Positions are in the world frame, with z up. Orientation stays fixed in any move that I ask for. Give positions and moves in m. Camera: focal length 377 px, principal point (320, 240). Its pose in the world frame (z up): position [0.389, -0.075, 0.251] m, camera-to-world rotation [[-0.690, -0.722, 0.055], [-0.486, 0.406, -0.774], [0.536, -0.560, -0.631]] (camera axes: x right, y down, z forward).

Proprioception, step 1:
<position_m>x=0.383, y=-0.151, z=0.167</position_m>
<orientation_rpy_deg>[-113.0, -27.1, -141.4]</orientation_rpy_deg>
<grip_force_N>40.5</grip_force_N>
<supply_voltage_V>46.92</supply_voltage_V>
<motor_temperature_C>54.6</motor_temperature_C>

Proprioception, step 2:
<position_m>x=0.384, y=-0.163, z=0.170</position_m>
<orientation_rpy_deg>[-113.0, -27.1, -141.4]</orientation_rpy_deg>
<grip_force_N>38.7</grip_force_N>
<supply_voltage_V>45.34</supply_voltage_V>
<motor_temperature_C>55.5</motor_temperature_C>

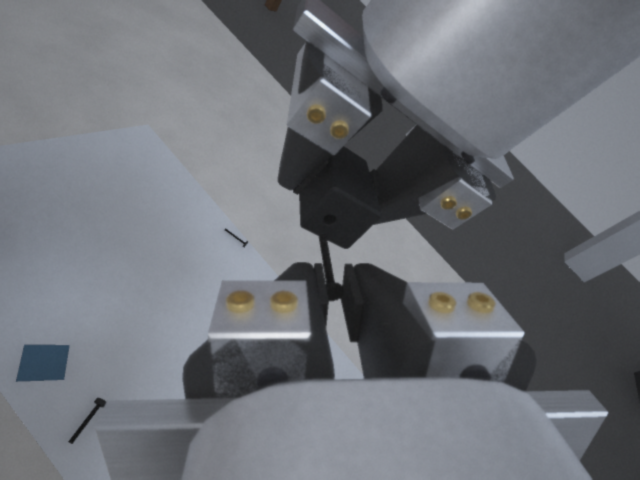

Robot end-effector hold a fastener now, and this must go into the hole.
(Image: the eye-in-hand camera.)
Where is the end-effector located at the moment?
x=0.384, y=-0.163, z=0.170

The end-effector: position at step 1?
x=0.383, y=-0.151, z=0.167
